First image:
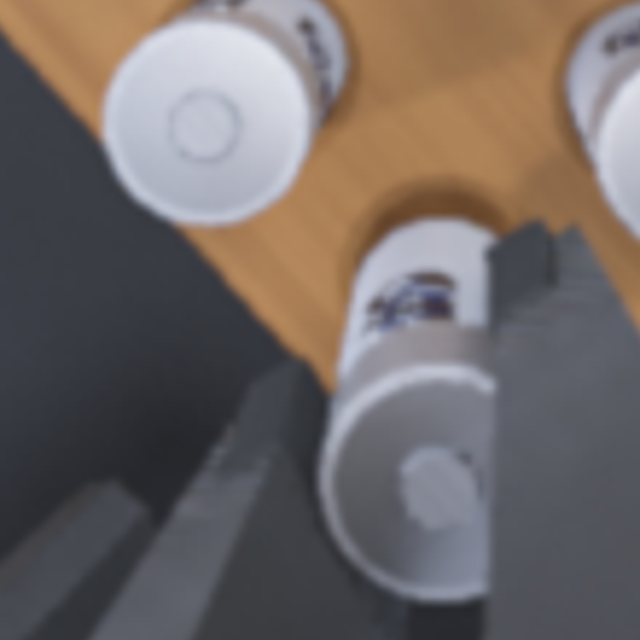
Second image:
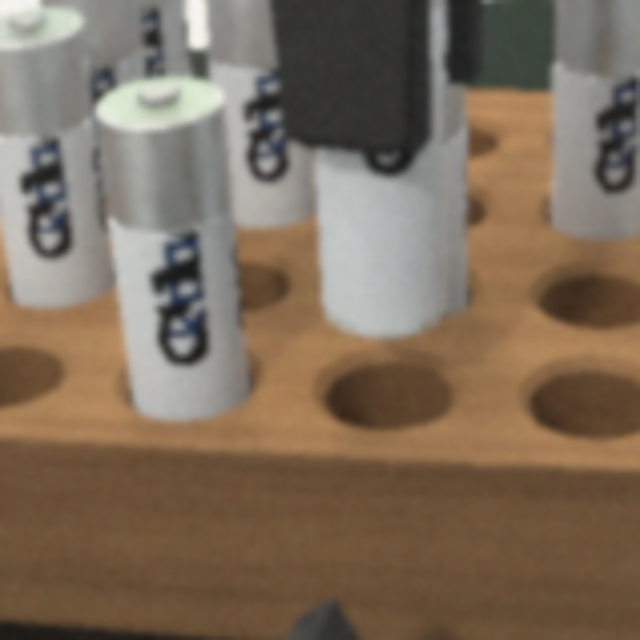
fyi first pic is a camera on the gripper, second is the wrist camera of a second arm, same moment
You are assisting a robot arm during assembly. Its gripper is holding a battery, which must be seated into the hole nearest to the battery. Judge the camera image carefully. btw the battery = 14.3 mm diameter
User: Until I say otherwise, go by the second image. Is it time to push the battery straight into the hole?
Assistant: Yes. It's lined up and straight, so push it straight in.
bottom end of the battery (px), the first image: [442, 306]
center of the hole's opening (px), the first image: [443, 279]
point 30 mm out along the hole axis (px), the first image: [439, 361]
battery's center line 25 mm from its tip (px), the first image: [441, 381]
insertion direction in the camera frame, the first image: [0.04, -0.10, 0.99]
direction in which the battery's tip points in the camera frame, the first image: [0.03, -0.10, 0.99]
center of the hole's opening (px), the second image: [388, 387]
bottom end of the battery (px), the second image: [385, 308]
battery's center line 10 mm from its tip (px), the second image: [383, 230]
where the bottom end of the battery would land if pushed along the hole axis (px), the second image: [388, 387]
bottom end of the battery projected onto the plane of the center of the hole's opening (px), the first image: [443, 279]
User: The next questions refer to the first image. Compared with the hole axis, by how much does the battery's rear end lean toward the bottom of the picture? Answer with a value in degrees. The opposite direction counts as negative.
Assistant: 0.0
